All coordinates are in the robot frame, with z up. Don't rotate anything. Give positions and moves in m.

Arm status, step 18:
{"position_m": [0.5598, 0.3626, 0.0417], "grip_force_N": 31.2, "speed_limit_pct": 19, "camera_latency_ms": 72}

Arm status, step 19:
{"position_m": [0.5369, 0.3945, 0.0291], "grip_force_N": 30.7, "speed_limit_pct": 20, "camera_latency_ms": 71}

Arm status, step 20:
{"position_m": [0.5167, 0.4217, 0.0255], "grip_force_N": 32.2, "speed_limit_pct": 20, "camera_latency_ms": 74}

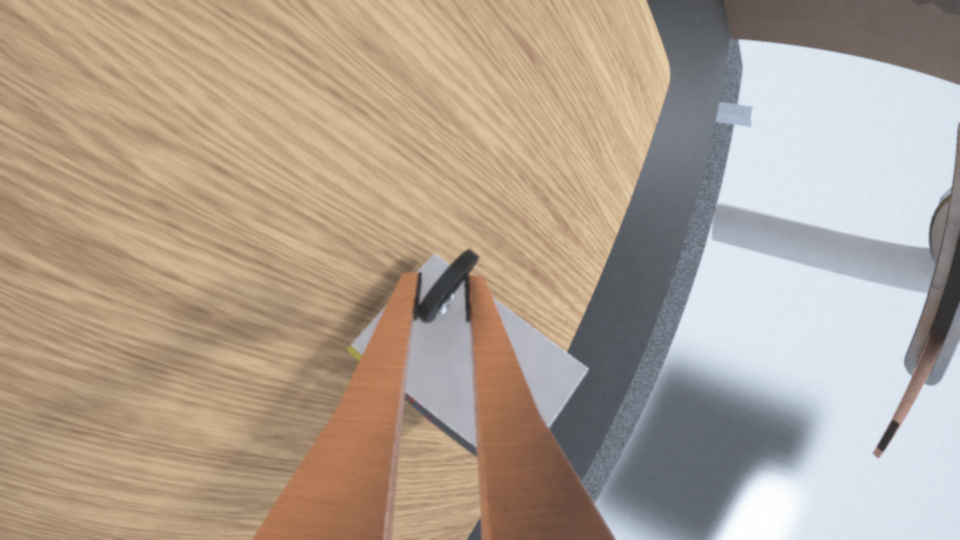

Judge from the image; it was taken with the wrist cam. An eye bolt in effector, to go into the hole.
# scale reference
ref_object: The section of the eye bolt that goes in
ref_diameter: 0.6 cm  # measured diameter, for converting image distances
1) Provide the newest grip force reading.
32.2 N

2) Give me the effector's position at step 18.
[0.5598, 0.3626, 0.0417]
